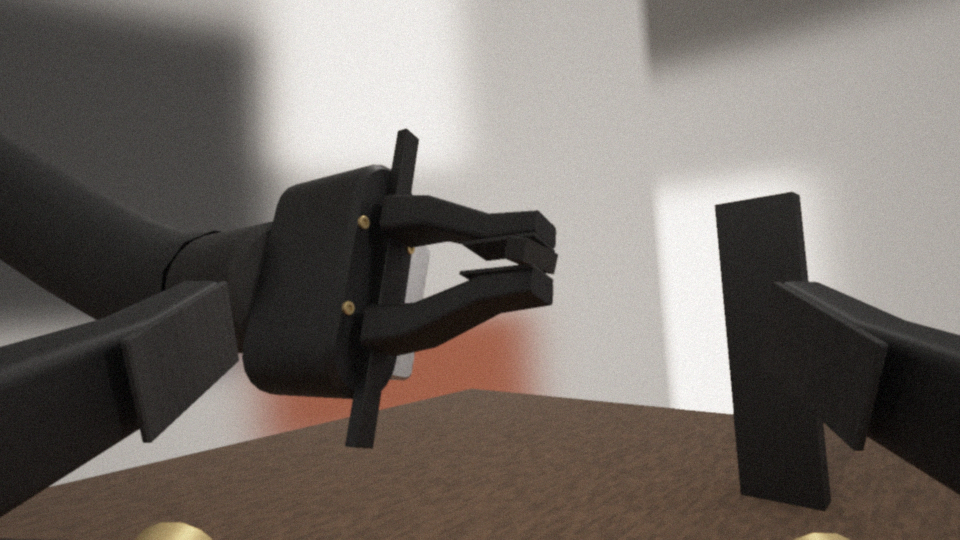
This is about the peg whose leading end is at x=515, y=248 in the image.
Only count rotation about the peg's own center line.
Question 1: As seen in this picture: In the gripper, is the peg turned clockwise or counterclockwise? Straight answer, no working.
clockwise
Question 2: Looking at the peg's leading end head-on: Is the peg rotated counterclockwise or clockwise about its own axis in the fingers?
clockwise
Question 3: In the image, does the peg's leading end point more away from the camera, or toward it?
toward
